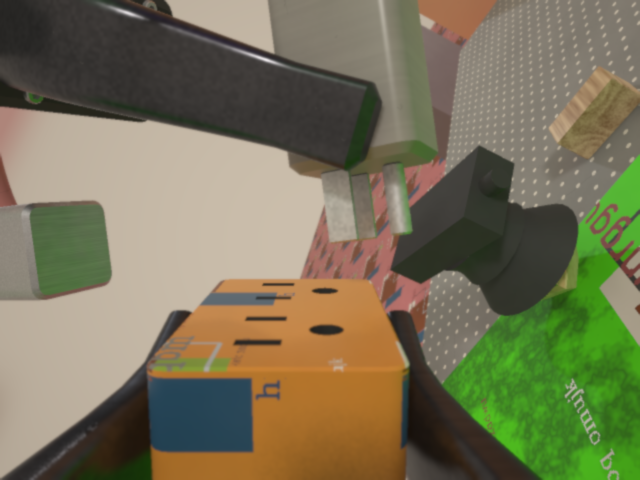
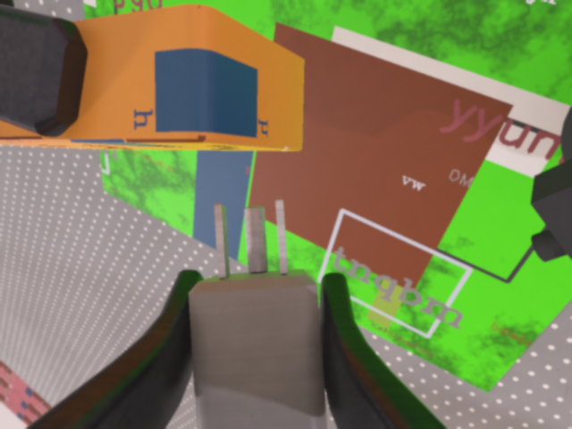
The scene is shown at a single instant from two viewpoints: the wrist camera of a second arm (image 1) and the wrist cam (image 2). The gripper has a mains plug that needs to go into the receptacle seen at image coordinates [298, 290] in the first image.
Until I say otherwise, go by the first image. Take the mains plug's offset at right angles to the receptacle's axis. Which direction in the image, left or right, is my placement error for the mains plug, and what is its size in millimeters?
Right, 17 mm
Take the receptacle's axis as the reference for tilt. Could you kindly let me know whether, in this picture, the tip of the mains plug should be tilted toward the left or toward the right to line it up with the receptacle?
The tip should be tilted toward the left.
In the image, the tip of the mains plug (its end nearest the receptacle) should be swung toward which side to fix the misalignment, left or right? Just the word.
left
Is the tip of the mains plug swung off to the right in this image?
Yes.
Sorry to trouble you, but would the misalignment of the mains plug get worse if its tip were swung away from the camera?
No
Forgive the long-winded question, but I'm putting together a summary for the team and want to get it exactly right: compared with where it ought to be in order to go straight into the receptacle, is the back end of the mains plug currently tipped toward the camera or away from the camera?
Away
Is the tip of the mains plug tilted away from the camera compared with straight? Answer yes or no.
no
